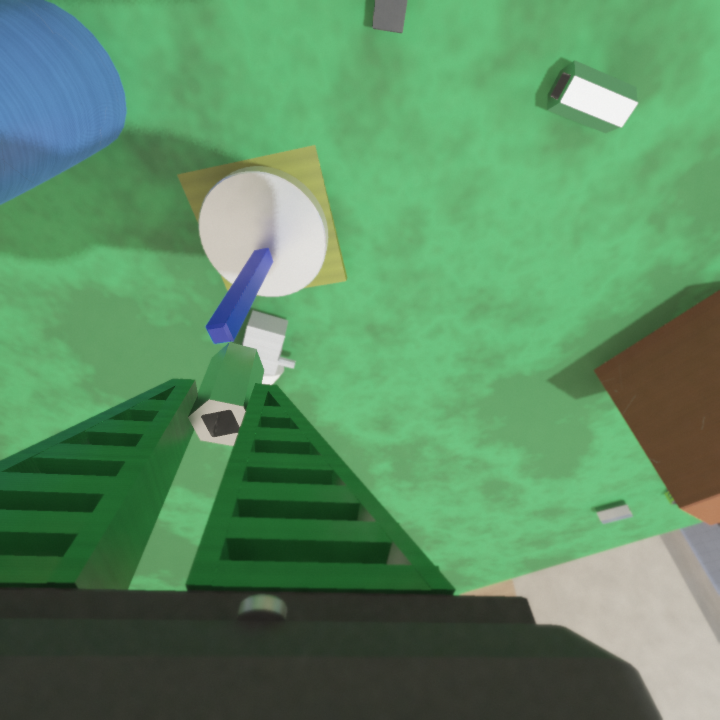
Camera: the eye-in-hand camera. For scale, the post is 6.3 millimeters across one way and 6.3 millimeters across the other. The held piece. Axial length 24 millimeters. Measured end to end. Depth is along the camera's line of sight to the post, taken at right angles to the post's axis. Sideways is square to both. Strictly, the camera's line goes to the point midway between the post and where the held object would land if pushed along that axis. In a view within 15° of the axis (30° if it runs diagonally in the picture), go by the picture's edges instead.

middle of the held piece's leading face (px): (238, 363)
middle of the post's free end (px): (218, 335)
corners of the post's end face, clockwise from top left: (206, 328), (223, 326), (231, 341), (213, 344)
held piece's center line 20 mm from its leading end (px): (224, 413)
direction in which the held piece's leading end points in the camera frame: [-0.10, -0.55, 0.83]
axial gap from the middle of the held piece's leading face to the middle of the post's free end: 10 mm
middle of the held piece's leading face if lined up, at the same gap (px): (207, 356)
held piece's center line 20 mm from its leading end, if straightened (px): (214, 417)
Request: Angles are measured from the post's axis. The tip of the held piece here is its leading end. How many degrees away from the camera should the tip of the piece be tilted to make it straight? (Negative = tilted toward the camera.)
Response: -7°
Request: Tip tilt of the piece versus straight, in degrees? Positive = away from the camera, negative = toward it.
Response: +7°
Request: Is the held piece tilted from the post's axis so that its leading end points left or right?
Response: left
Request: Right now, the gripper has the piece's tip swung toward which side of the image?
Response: Left
